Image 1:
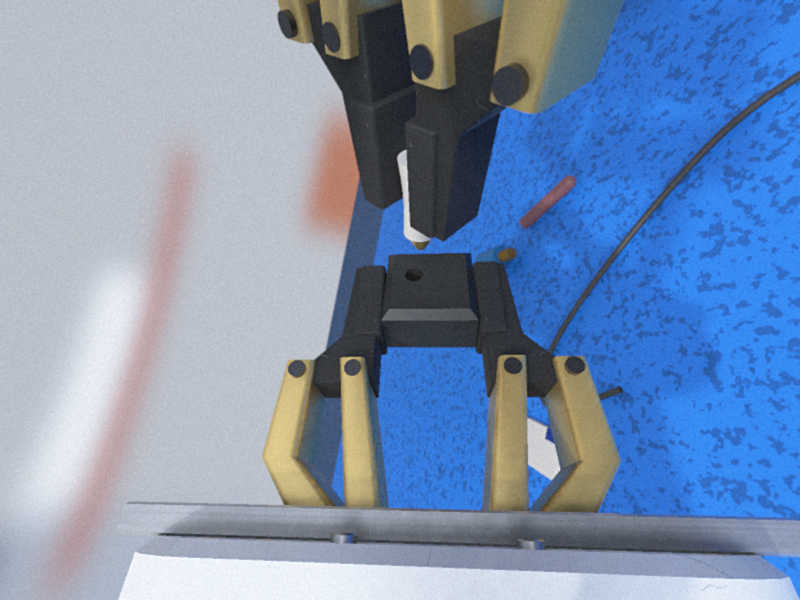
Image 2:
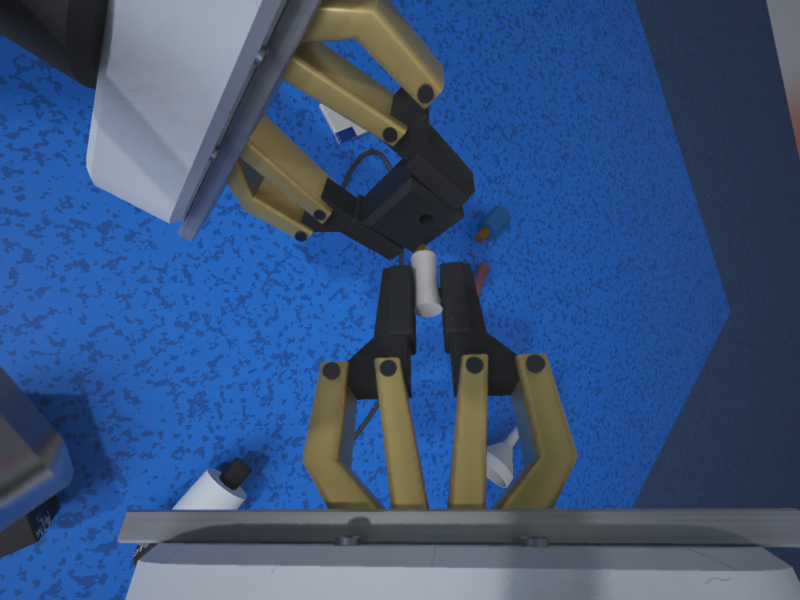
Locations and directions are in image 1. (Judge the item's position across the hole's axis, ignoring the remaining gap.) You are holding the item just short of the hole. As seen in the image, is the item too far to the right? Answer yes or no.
Yes
